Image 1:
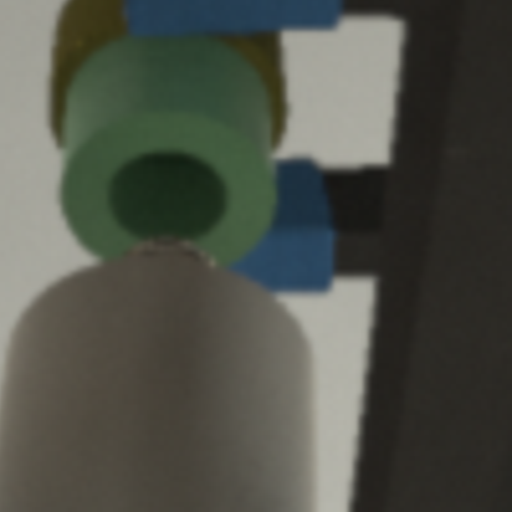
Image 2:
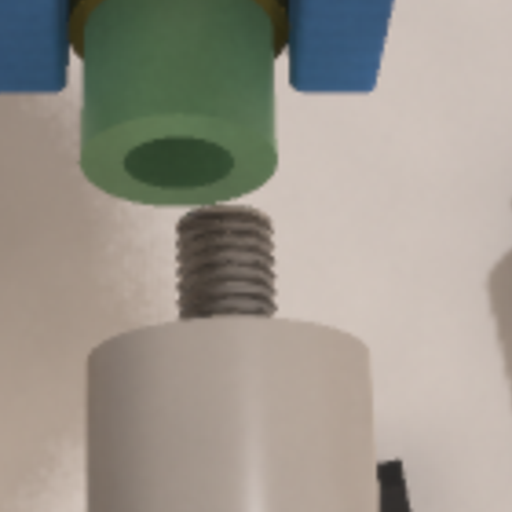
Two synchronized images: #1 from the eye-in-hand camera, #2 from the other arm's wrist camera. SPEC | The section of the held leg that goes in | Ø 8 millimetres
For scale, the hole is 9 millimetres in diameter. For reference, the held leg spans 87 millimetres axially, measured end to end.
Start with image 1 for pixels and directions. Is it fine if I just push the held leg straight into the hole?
No. Swing the held leg's rear end 2° right, pivoting on its tip. Move the held leg 0.36 cm towards the camera. Then push it straight in.

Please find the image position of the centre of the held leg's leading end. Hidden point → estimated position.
[167, 275]

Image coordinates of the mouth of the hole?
[167, 198]

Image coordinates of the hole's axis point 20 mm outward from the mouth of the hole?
[166, 361]

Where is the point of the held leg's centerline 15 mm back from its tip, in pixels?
[158, 405]

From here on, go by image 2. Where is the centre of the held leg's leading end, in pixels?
[224, 222]

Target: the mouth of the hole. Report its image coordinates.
[178, 163]

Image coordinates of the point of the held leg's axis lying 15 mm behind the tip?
[229, 404]

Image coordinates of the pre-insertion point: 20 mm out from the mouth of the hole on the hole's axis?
[179, 398]

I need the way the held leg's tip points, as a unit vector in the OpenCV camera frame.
[-0.02, -0.96, 0.29]

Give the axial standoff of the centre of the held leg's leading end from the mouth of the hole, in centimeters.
0.53

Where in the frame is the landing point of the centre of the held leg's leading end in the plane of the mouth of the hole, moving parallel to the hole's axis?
[223, 164]

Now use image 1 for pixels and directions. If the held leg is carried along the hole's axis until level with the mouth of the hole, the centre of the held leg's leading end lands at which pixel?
[168, 235]

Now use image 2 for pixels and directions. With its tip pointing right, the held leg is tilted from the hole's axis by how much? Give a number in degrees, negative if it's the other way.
-1

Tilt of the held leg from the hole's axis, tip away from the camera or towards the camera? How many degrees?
2° towards

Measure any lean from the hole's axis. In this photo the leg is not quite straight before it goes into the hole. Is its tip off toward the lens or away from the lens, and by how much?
Toward the lens, 2°
